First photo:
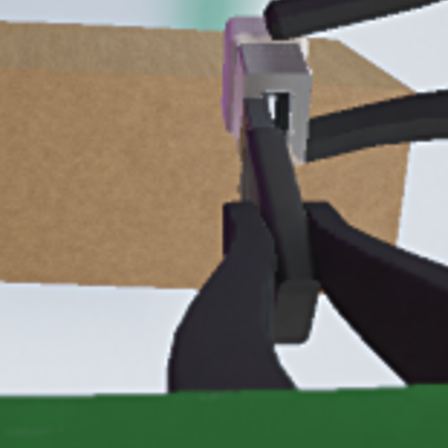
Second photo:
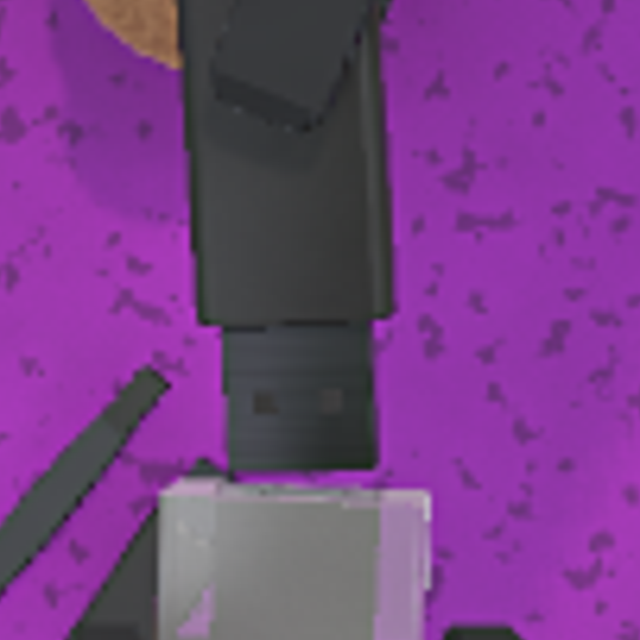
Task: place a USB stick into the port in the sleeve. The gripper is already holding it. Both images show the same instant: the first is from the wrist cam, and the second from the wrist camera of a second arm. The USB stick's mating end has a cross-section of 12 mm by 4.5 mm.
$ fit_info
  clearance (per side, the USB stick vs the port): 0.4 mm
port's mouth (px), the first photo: (275, 120)
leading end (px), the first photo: (252, 124)
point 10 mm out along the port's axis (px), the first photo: (282, 148)
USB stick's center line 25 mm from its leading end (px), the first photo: (271, 206)
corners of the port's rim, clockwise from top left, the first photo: (264, 91), (291, 91), (286, 149), (260, 149)
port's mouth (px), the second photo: (298, 492)
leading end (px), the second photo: (304, 470)
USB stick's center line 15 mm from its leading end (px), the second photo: (295, 285)
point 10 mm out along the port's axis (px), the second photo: (302, 366)
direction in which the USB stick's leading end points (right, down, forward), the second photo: [0.07, 0.98, 0.19]
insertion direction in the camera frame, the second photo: [-0.01, 0.98, 0.19]
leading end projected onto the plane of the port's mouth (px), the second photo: (304, 487)
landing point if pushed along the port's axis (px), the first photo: (251, 120)
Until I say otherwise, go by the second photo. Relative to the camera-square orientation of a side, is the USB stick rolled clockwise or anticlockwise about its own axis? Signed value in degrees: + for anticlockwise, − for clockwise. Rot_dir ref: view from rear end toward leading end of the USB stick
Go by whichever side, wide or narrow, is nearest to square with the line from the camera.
-7.2
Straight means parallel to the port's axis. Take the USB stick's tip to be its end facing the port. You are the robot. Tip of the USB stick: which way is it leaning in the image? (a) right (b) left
a
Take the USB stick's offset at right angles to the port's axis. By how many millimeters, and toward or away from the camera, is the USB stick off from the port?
5 mm away from the camera.
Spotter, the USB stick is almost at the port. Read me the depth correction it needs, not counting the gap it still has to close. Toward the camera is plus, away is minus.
+5 mm
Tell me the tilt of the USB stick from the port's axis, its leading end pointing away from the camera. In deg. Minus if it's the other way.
0.9
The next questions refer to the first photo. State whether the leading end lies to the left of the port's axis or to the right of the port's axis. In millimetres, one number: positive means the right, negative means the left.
-4
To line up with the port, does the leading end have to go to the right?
yes
